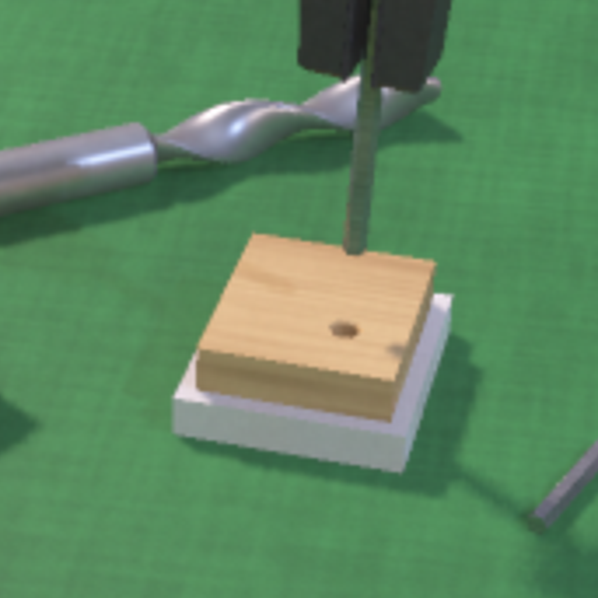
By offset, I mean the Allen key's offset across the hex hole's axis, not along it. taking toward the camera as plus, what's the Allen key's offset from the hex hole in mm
-2.7 mm
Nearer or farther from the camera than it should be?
farther
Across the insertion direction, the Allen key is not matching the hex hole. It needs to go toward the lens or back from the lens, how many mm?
Toward the lens, 2.7 mm.
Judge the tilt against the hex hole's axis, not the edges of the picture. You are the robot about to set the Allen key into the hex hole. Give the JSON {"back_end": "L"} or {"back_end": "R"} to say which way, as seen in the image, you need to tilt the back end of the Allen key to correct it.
{"back_end": "L"}
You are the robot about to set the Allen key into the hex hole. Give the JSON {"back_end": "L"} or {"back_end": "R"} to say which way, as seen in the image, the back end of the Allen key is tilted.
{"back_end": "R"}
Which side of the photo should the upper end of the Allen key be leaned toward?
The left.
